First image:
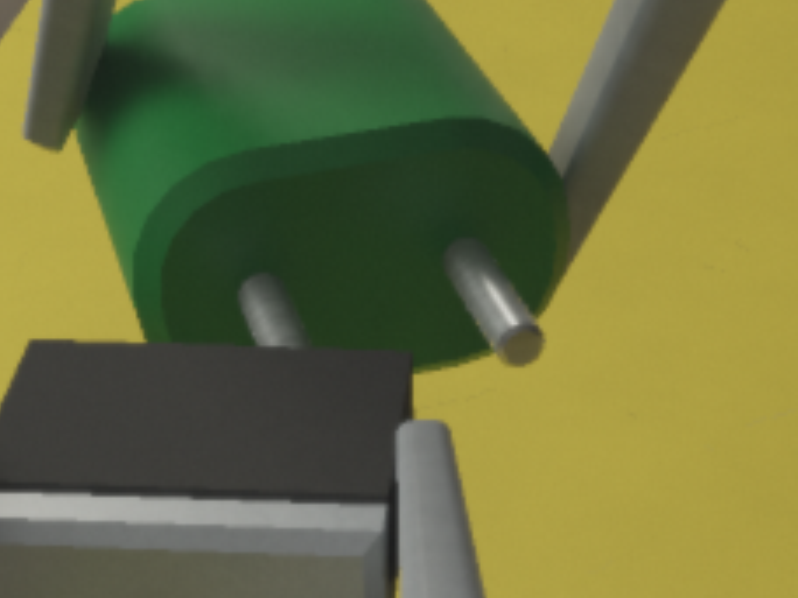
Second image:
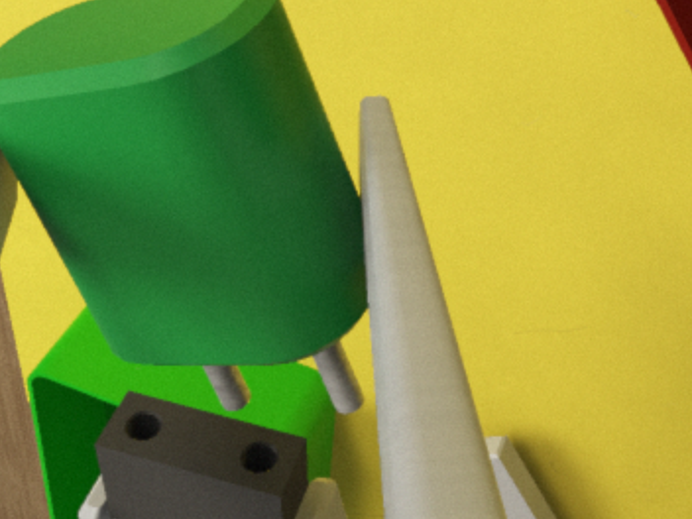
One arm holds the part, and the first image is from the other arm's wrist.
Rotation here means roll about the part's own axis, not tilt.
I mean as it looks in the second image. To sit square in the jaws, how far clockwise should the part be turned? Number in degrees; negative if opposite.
-24

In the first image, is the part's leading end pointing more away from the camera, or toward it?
Toward

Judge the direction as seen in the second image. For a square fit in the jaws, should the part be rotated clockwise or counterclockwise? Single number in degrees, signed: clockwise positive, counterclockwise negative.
-24

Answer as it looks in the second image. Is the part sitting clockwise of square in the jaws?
Yes
